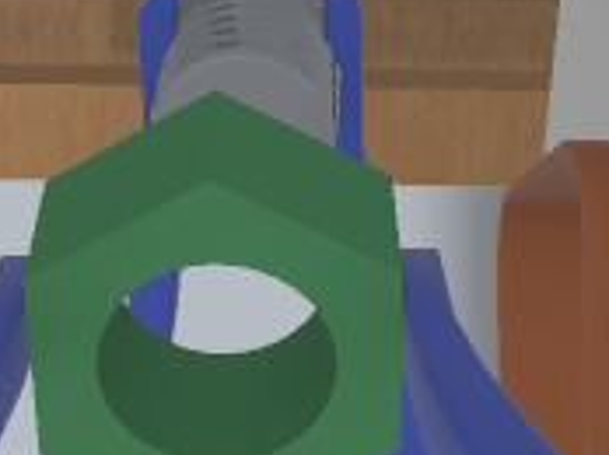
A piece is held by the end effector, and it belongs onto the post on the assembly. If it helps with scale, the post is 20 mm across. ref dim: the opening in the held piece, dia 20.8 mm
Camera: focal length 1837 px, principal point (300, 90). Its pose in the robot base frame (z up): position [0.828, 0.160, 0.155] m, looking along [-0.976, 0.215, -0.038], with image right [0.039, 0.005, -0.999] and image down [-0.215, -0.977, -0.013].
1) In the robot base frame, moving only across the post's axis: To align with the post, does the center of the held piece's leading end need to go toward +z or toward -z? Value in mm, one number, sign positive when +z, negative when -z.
0
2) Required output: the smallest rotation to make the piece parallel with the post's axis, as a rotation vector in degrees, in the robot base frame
[-2, -3, -1]
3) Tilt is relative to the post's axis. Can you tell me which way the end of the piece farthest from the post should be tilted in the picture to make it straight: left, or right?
Left
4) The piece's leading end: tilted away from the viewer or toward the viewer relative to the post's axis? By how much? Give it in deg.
1 degree away
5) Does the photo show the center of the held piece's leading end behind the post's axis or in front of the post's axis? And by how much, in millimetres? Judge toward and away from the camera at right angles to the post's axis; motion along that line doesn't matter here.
2 mm behind
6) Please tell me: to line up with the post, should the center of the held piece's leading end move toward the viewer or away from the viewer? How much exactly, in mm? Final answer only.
2 mm toward
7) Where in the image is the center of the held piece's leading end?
(221, 262)
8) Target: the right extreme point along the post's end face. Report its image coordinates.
(328, 151)
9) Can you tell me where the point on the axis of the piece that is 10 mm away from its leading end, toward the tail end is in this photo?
(219, 321)
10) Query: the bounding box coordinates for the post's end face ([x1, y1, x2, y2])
[155, 61, 328, 213]
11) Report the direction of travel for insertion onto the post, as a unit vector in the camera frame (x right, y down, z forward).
[0.04, -0.46, 0.89]
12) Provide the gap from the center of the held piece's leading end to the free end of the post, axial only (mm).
20
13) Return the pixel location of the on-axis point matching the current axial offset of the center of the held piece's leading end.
(226, 241)
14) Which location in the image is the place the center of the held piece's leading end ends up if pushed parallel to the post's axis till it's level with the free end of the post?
(237, 158)
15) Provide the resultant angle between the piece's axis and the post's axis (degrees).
3
